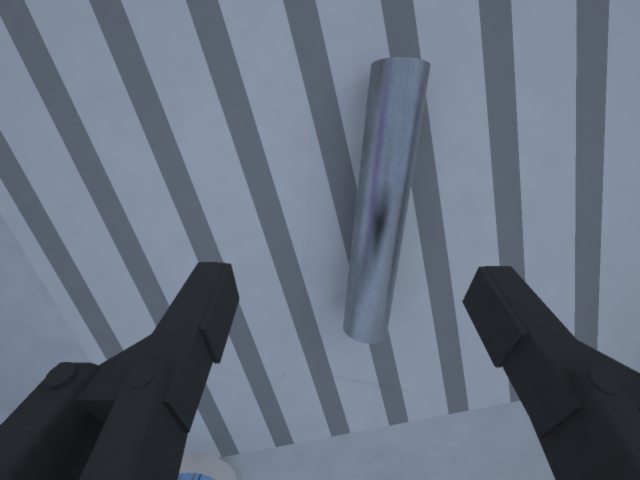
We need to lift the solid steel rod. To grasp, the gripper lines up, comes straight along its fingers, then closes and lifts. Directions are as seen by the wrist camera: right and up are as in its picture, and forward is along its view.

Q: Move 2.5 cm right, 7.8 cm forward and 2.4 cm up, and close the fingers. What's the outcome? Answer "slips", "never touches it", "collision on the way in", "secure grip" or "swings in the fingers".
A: secure grip
